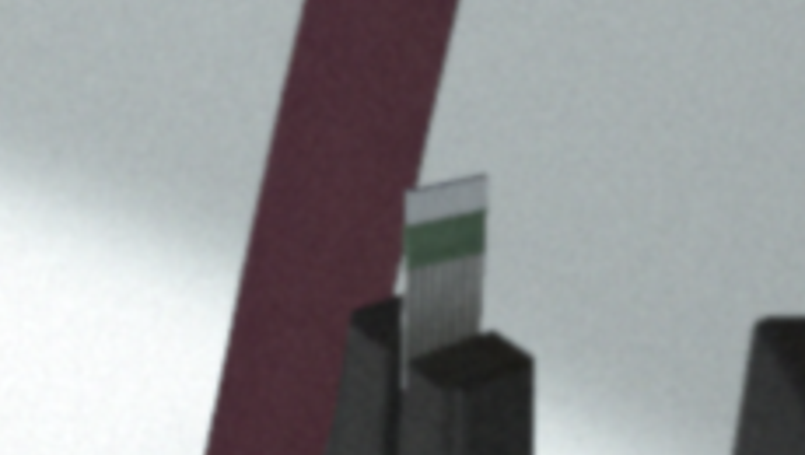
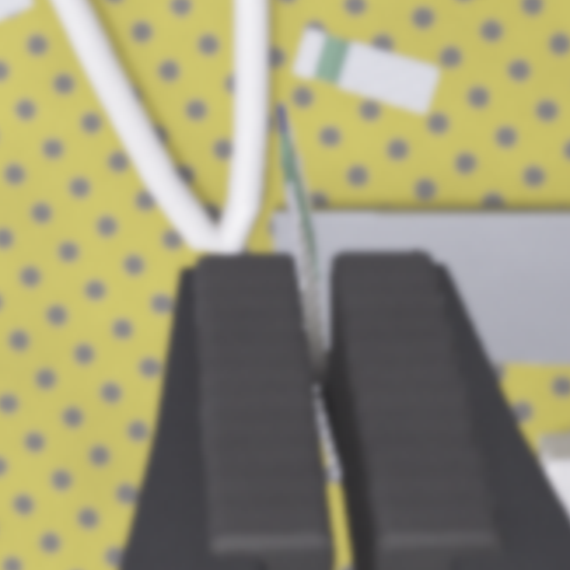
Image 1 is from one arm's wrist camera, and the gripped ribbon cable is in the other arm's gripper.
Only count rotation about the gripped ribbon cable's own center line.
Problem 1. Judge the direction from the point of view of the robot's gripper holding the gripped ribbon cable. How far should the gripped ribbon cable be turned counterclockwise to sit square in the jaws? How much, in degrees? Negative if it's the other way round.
-13
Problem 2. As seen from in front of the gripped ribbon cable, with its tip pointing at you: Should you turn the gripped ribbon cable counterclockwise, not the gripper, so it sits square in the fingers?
yes
